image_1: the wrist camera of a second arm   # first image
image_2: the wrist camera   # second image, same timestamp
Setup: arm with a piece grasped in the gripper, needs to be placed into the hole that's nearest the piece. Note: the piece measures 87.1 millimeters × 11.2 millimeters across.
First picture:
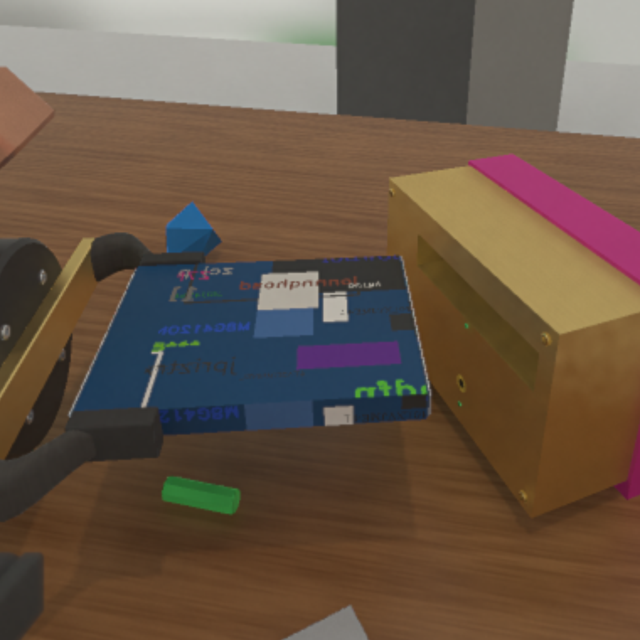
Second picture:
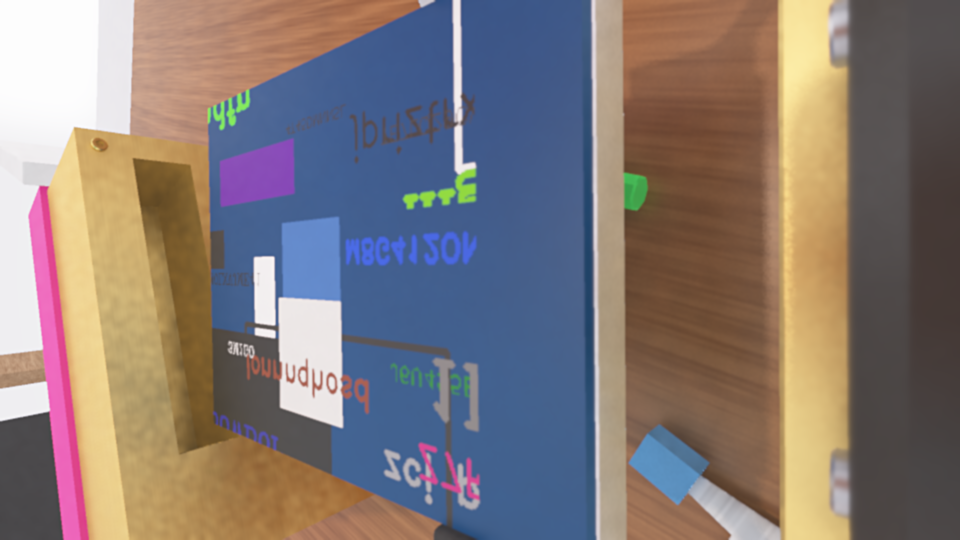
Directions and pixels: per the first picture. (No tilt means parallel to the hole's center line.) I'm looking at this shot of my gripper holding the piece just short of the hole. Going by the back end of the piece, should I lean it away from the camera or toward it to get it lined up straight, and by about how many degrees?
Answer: Toward the camera, 16°

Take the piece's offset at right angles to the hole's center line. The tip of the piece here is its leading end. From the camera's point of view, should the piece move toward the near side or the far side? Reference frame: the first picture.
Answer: Toward the near side.

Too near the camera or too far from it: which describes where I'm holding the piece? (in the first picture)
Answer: Too far from it.

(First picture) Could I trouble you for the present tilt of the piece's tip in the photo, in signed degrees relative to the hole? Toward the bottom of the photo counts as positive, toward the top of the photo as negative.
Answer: +11°

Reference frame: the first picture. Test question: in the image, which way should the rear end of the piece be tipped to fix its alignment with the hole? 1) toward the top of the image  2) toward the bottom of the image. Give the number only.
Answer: 2

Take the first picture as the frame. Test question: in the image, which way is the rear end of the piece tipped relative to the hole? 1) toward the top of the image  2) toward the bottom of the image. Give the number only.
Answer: 1

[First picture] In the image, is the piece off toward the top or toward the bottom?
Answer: Bottom
